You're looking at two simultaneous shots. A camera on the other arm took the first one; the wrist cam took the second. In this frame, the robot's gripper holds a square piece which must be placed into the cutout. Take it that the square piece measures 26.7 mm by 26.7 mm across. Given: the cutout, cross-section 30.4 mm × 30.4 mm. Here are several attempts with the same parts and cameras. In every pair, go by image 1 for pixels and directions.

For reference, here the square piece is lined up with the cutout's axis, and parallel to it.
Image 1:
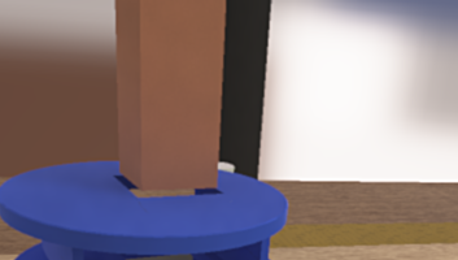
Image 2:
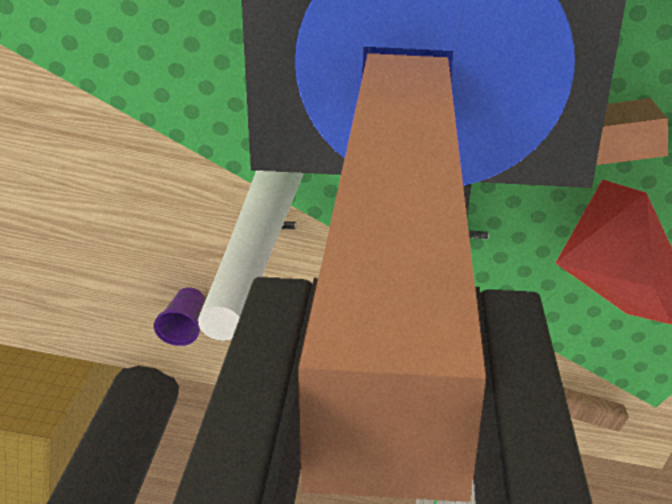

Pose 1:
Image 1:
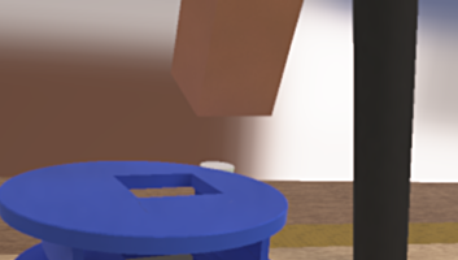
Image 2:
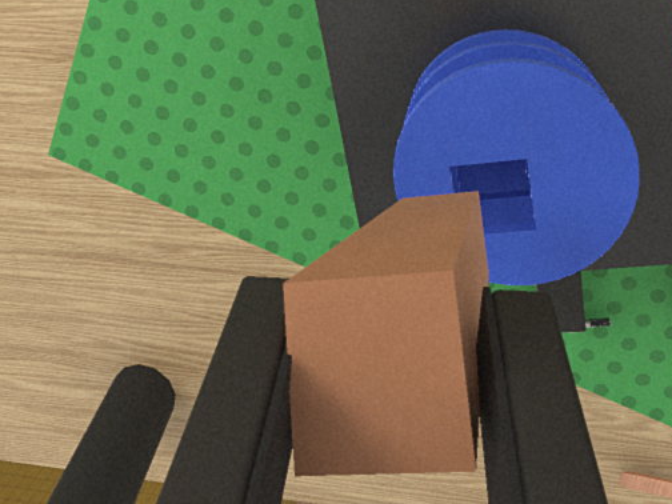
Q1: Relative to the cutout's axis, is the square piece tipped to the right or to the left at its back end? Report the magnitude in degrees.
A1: 8 deg right
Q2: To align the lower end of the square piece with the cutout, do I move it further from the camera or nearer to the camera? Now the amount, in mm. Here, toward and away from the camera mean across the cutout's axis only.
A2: 2 mm nearer
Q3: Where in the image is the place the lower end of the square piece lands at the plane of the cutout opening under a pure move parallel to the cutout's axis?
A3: (216, 186)

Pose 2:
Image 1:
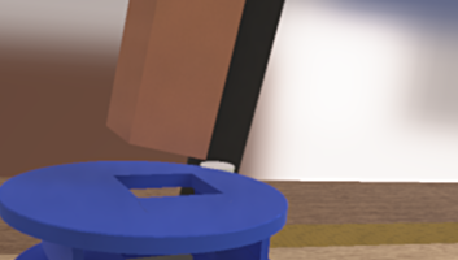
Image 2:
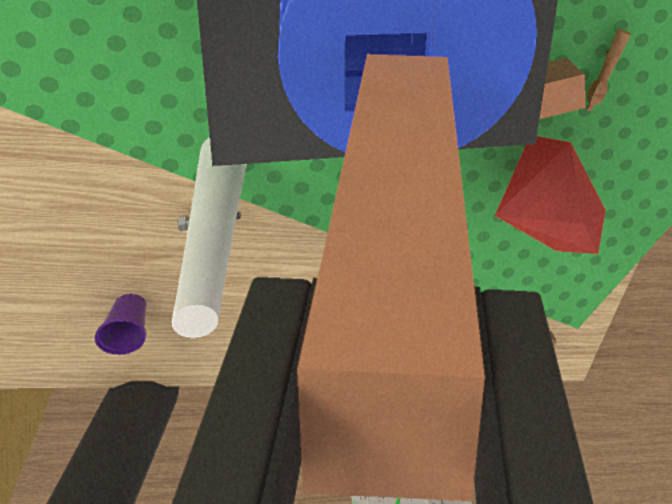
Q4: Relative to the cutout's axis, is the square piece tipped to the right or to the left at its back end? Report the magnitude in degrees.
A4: 12 deg right
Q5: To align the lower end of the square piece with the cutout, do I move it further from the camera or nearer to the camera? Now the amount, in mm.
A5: 1 mm further
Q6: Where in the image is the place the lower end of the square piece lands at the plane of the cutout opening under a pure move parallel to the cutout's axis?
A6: (155, 184)

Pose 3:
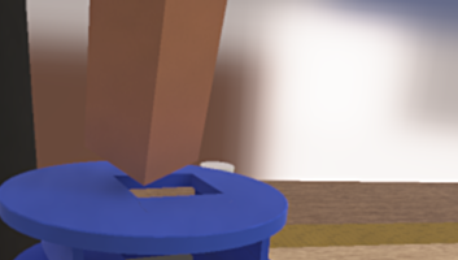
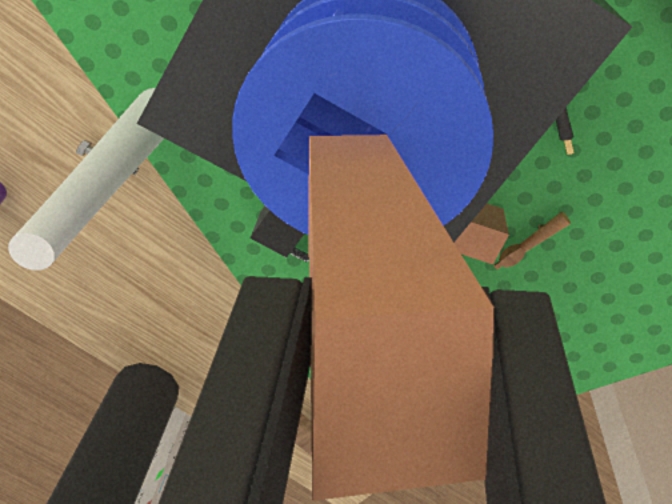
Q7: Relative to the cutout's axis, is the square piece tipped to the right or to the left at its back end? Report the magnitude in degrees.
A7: 6 deg right
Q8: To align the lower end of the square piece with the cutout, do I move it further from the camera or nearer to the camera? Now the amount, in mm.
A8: 3 mm further
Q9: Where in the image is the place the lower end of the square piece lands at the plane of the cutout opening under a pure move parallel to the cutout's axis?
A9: (143, 185)

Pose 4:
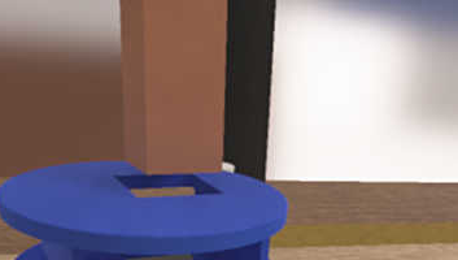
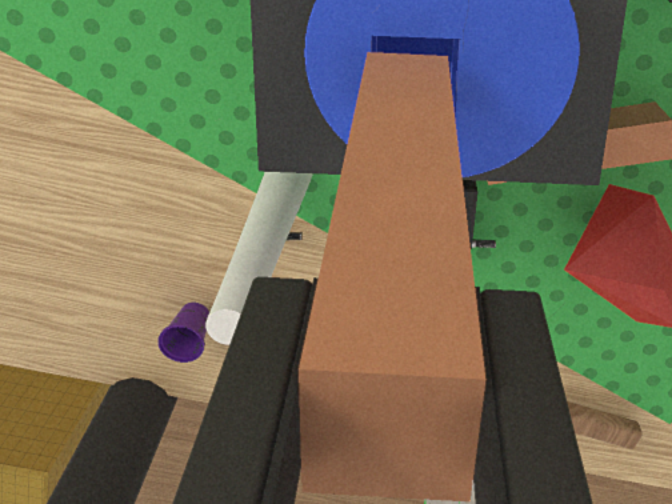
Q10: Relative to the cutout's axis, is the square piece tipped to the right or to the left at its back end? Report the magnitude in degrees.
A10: 1 deg left
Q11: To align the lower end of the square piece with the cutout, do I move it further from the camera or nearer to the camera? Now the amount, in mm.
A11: 3 mm nearer
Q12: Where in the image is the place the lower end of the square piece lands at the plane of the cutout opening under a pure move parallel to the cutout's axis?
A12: (172, 182)

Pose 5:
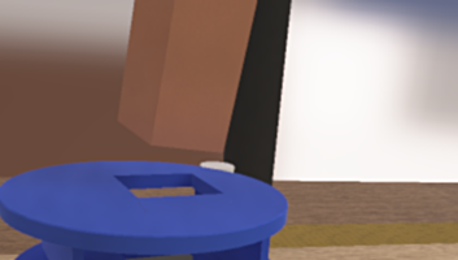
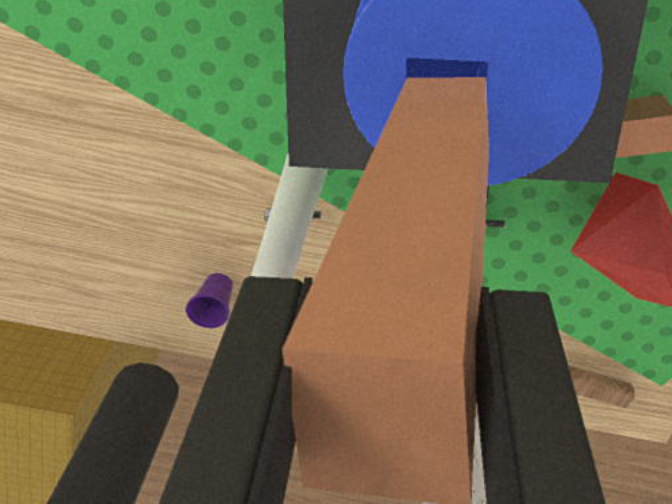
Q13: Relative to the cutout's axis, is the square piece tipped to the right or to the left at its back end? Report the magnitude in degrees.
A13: 10 deg right
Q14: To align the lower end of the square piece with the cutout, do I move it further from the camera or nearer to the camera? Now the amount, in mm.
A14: 2 mm further
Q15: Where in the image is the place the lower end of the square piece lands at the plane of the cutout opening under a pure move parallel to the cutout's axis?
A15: (169, 186)
